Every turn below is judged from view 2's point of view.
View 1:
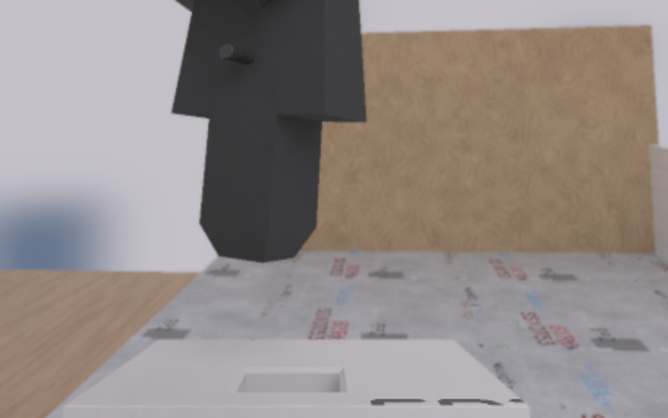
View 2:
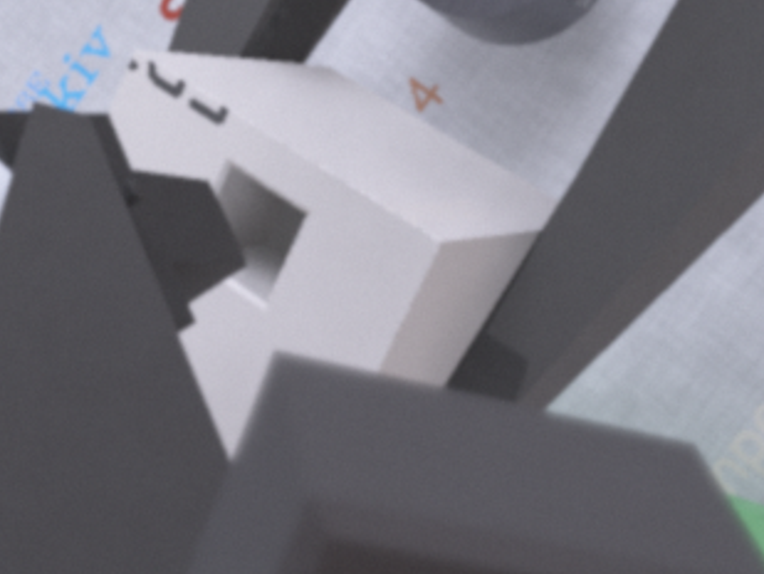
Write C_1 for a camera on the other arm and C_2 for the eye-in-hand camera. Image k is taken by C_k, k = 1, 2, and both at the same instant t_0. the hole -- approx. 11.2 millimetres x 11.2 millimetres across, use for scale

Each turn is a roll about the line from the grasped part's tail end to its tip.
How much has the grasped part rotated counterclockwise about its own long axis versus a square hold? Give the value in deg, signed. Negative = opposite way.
-30
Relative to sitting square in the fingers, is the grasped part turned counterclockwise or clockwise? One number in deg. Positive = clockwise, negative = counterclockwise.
30
